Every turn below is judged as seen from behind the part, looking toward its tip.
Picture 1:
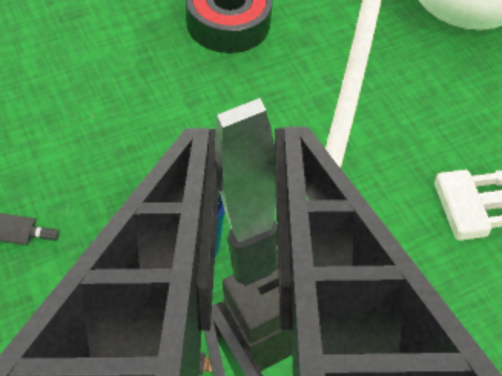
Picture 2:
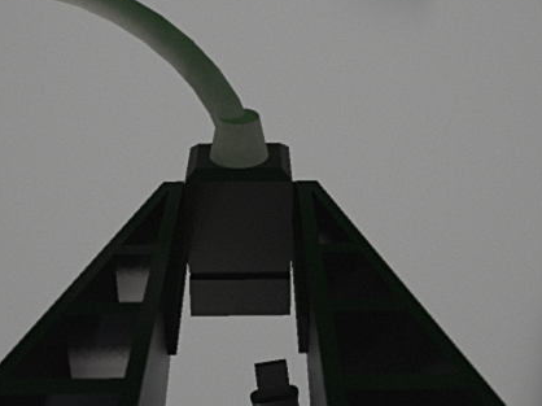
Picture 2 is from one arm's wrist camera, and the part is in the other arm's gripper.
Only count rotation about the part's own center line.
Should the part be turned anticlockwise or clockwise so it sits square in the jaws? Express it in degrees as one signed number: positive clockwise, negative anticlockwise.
+23
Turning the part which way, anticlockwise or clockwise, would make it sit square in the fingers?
clockwise
